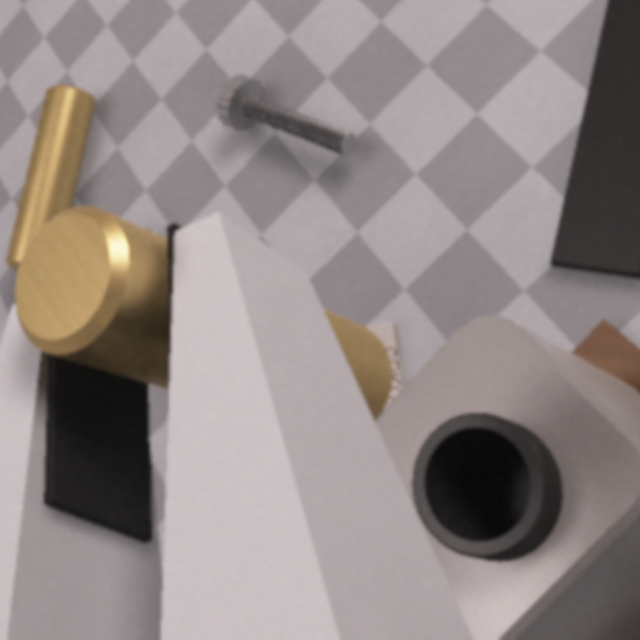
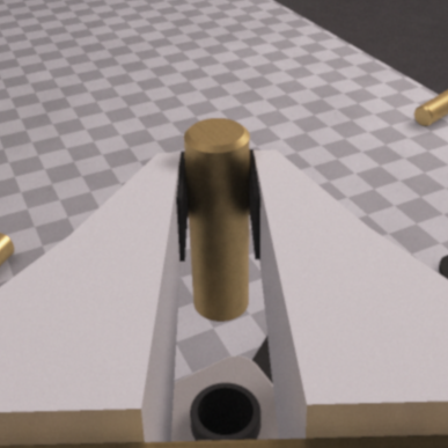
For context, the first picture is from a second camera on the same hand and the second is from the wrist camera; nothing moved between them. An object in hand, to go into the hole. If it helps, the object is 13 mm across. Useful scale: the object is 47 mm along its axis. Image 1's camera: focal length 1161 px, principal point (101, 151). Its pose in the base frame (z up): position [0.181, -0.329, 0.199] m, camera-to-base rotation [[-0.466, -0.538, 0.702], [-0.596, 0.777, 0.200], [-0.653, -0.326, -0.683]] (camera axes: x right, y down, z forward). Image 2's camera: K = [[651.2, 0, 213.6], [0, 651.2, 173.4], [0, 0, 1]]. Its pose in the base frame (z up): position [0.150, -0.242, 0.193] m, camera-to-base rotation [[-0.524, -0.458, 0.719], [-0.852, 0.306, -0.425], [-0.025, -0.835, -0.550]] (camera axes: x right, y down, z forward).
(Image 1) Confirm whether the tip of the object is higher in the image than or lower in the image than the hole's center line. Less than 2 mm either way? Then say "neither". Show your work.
Leading end at (344, 381), hole at (476, 483)
Gap along the axis ≈ 28.9 mm
Pushed straight in, it lands at (458, 423)
Its miss has a component of 51.0 px toward the top of the picture
Scale that way ≈ 7.95 px/mm
Offset = 51.0 / 7.95 = 6.4 mm
=> higher
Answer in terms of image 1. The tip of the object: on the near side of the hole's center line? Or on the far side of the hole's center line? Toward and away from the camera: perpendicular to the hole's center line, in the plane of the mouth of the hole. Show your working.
Image 1: leading end at (344, 381), hole at (476, 483)
Image 2: leading end at (221, 304), hole at (225, 410)
Let g be the gap along the axis, d the offset away from image 1's camera, and s the offset downward in image 1
s ≈ -6.4 mm
In image 1 it looks 15.9 mm out along the axis: 0.42 g + 0.91 d + 0.04 s = 15.9
In image 2 it looks 23.5 mm out along the axis: 0.6 g + 0.42 d - 0.68 s = 23.5
Solving: g = 28.8 mm, d = 4.5 mm
=> far side
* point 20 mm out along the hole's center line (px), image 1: (400, 460)
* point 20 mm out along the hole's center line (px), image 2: (224, 356)
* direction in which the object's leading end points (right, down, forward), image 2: [0.03, 0.83, 0.55]
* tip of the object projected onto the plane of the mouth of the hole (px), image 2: (223, 385)
